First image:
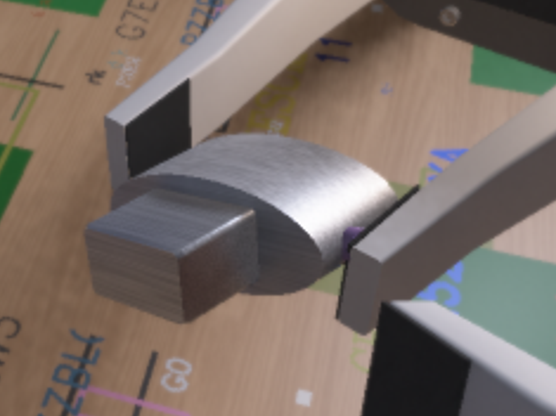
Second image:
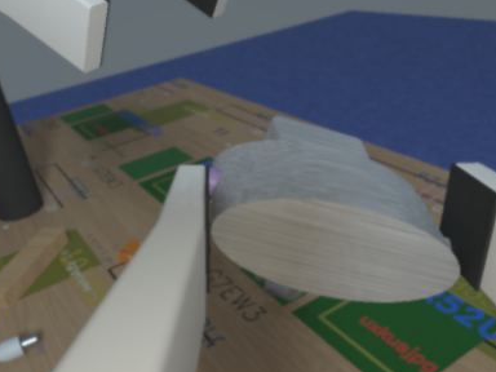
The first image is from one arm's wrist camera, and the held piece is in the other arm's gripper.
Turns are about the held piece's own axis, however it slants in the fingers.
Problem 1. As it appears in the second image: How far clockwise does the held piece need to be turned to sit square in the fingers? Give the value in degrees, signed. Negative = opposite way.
-16.9

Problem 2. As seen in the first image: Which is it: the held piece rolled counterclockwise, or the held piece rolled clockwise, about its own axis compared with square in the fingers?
counterclockwise

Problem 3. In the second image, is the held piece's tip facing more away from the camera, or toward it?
away

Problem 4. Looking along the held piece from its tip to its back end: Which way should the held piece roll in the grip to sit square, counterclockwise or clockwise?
clockwise
